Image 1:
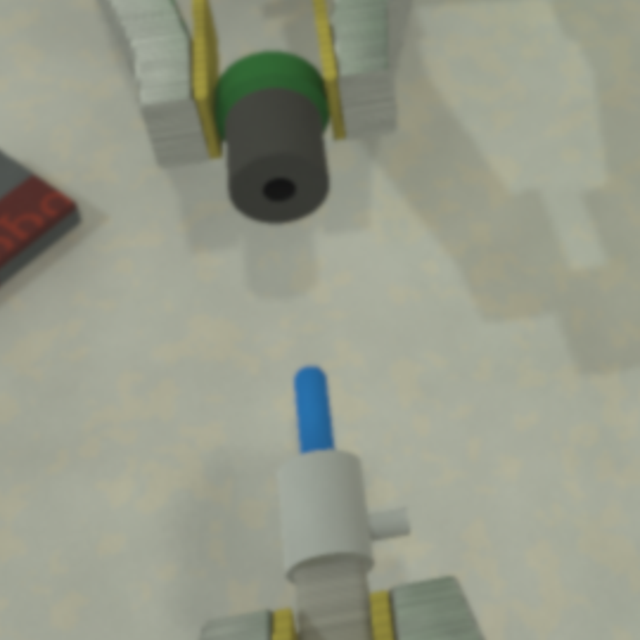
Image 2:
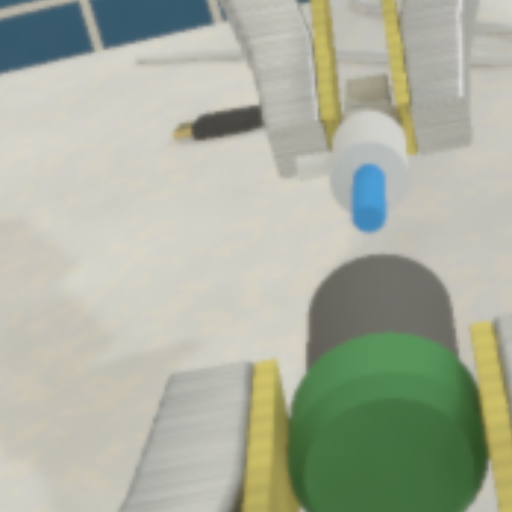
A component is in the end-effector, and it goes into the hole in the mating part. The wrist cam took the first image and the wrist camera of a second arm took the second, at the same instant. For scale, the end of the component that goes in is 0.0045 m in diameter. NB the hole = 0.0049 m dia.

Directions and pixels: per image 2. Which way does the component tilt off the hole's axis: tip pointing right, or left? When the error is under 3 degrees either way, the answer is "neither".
neither

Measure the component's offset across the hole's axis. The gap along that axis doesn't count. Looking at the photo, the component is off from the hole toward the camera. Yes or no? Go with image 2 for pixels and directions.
No

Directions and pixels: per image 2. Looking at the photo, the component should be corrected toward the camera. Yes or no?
Yes

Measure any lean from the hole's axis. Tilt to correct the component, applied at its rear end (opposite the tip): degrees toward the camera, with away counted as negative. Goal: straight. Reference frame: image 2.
7.8°

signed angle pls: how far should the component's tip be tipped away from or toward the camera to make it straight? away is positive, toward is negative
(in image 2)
+7.8°
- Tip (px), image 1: (309, 372)
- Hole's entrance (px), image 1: (279, 190)
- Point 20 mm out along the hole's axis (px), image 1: (288, 290)
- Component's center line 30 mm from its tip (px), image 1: (332, 594)
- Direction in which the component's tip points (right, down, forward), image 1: [-0.17, -0.76, 0.62]
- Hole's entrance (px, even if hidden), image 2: (380, 316)
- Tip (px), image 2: (368, 219)
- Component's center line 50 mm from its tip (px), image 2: (369, 98)
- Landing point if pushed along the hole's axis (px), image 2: (376, 365)
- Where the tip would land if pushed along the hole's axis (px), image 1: (293, 214)
